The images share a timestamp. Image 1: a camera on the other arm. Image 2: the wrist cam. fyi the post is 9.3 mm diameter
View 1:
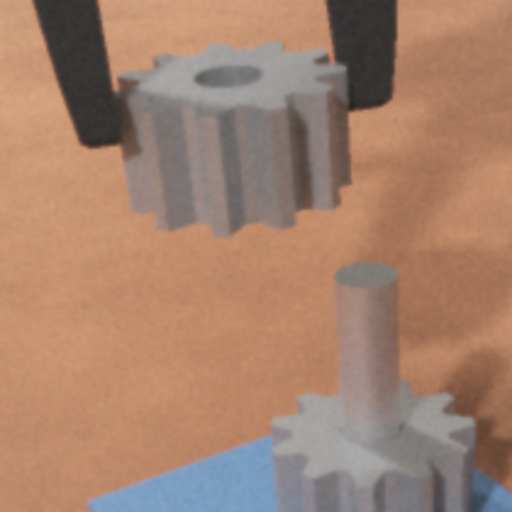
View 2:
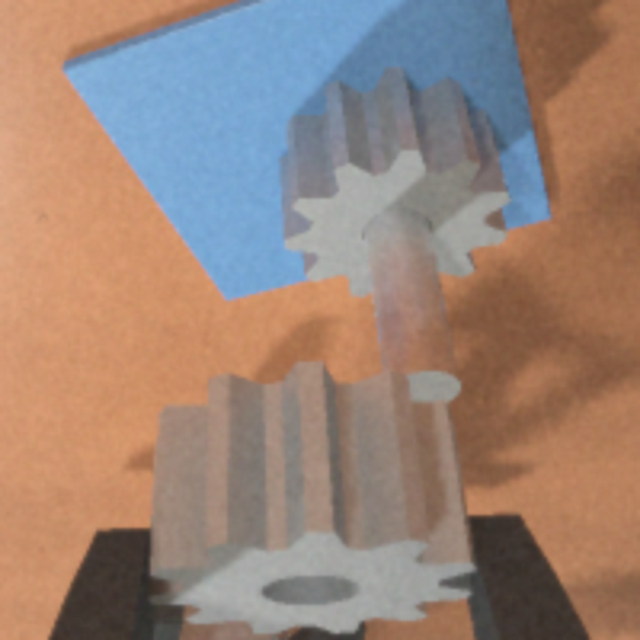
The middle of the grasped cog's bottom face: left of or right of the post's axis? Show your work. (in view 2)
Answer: Leading end at x=303, y=435, post at x=423, y=390
Gap along the axis ≈ 11.0 mm
Pushed straight on, it lands at x=297, y=349
Its miss has a component of 120.0 px left
Scale that way ≈ 8.38 px/mm
Offset = 120.0 / 8.38 = 14.3 mm
Answer: Left

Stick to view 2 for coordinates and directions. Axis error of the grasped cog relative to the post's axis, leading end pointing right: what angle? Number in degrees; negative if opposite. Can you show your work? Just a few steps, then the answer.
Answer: Leading end at x=303, y=435
10 mm back along its center line: x=307, y=526
If it were straight, that would be at x=309, y=525
The difference has a component of 1.8 px left
At about 9.84 px/mm, that's 1.8 / 9.84 = 0.2 mm
Its tail end leans asin(0.2 / 10) = 1° that way, so its leading end points right
Answer: 1

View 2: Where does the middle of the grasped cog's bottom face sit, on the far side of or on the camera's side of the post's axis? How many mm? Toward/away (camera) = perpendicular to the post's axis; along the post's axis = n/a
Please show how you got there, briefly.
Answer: View 2: leading end at x=303, y=435, post at x=423, y=390
View 1: leading end at x=240, y=190, post at x=366, y=274
Let g be the gap along the axis, d the offset away from view 2's camera, and s the offset to the right in view 2
s ≈ -14.3 mm
In view 2 it looks 3.0 mm out along the axis: 0.87 g + 0.49 d + 0.03 s = 3.0
In view 1 it looks 12.8 mm out along the axis: 0.91 g - 0.38 d + 0.14 s = 12.8
Solving: g = 11.0 mm, d = -12.6 mm
Answer: 12.6 mm to the camera's side
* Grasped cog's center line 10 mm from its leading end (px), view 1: x=233, y=122
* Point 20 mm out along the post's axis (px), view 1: x=361, y=138
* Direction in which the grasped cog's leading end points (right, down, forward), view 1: [0.06, 0.81, 0.58]
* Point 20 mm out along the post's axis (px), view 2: x=448, y=548
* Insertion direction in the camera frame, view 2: [-0.03, -0.78, 0.63]
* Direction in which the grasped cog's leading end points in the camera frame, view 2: [-0.02, -0.80, 0.60]
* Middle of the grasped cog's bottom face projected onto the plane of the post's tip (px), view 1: x=247, y=260

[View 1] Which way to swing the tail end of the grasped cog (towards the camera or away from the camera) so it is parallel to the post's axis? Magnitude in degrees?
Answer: 2° away

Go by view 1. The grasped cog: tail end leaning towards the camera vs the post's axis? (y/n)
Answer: Yes
